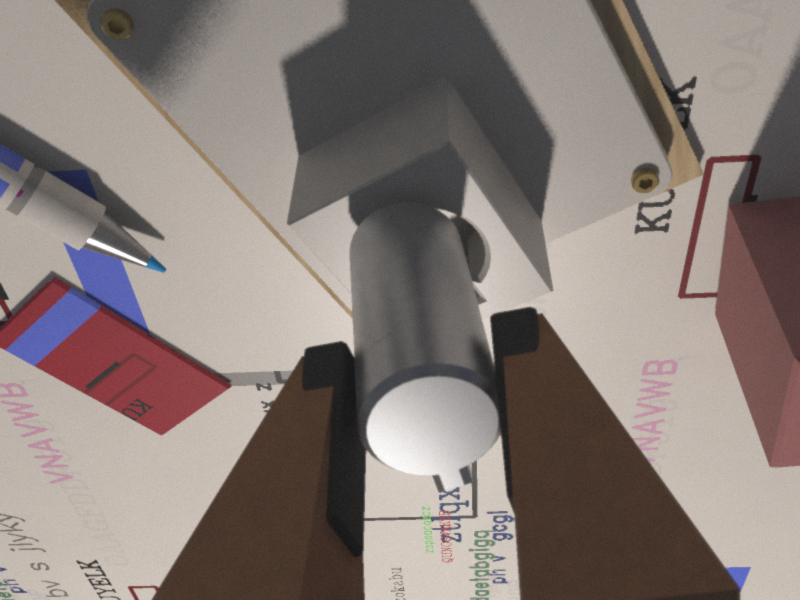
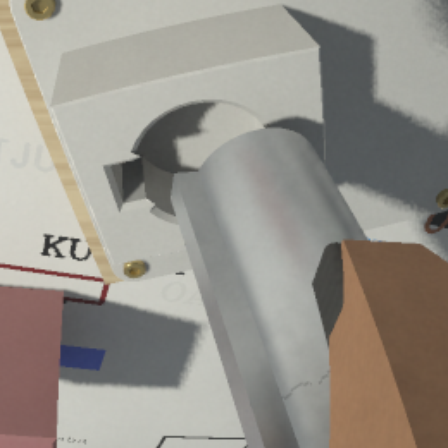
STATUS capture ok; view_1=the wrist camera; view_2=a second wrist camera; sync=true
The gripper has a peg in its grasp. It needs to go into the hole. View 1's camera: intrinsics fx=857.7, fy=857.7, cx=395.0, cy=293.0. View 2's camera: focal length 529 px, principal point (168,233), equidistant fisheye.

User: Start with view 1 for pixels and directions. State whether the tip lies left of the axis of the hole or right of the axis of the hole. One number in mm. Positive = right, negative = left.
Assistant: -3.5

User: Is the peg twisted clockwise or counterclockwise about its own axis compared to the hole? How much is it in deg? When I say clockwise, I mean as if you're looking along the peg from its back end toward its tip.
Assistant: Clockwise, 16 degrees

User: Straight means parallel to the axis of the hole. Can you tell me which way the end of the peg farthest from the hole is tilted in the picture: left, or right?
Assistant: Right

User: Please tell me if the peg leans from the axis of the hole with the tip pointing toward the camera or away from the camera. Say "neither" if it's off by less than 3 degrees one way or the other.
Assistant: Away

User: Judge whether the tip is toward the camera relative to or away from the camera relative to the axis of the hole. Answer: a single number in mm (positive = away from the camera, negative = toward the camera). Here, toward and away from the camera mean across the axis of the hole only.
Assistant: -6.0

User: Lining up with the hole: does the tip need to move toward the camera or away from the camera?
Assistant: Away
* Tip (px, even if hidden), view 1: (405,249)
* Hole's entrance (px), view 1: (424,259)
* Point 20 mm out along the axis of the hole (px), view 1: (425,338)
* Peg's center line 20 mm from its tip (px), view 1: (415,314)
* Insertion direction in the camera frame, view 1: [0.02, -0.69, 0.73]
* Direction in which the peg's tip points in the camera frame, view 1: [-0.07, -0.55, 0.83]
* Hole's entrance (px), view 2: (205,168)
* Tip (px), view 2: (253,174)
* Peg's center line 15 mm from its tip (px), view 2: (288,248)
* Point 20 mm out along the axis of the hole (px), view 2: (228,255)
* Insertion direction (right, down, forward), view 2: [-0.09, -0.66, 0.75]
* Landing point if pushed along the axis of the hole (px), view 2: (248,159)
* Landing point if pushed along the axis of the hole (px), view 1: (405,234)
